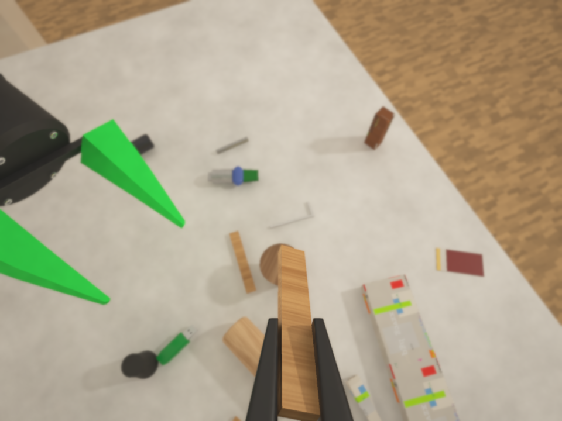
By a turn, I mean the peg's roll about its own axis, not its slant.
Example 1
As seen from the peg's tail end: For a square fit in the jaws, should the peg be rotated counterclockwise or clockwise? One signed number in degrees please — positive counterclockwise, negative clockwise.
19

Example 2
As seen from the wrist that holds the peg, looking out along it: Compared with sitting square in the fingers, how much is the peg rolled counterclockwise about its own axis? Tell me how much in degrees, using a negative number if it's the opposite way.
-19

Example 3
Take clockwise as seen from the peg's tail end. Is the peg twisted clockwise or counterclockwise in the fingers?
clockwise
